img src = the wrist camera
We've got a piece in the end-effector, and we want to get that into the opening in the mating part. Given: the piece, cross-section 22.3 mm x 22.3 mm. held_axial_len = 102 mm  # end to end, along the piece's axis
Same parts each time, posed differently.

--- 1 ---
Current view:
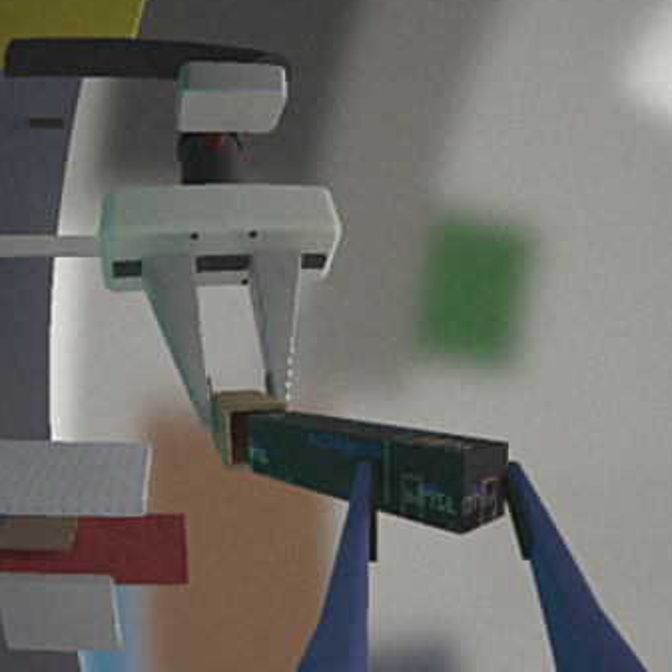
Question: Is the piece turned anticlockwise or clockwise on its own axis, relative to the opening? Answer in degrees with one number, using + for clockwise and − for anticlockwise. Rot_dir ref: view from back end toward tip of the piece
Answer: 0
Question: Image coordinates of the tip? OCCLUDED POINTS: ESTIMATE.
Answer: (271, 440)
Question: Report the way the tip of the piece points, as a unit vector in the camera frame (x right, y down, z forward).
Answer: [-0.72, -0.14, 0.68]

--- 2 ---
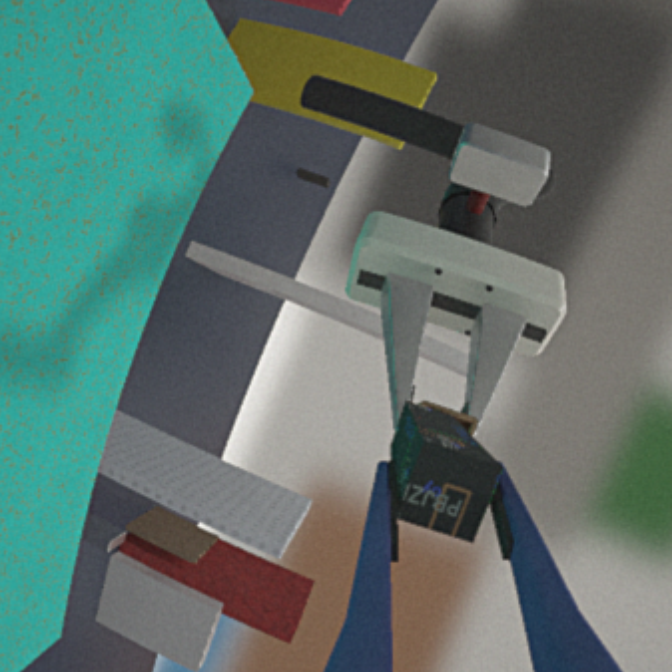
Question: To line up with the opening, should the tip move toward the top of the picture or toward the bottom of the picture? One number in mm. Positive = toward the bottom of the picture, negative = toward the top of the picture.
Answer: 2.9
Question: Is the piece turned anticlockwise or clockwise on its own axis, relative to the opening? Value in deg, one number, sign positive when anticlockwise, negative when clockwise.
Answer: 0
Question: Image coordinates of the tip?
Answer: (421, 431)
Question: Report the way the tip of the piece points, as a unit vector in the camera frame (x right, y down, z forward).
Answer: [0.00, -0.19, 0.98]

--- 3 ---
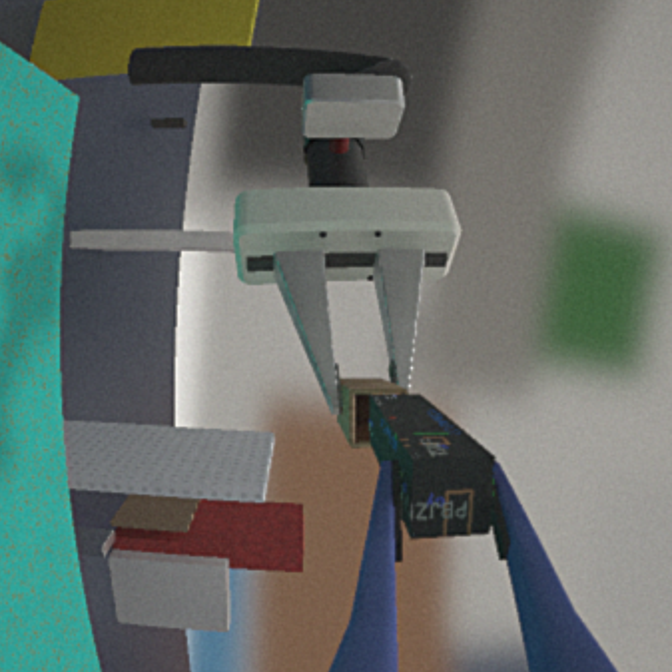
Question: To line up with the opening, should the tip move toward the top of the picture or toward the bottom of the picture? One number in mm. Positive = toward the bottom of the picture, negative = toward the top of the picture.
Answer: 1.6
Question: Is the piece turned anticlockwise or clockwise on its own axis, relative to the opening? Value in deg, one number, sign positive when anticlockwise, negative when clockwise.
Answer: 0
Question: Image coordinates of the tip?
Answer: (394, 418)
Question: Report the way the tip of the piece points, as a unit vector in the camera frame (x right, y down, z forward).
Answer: [-0.13, -0.26, 0.96]
